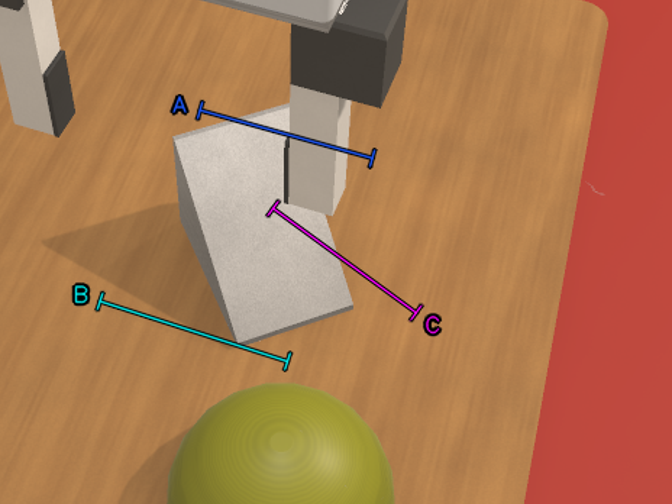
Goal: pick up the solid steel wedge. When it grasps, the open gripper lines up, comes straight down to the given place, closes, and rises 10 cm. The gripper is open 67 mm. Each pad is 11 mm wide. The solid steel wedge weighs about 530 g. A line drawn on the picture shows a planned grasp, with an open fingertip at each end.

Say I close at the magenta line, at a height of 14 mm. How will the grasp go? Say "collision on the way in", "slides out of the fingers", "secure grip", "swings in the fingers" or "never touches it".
collision on the way in
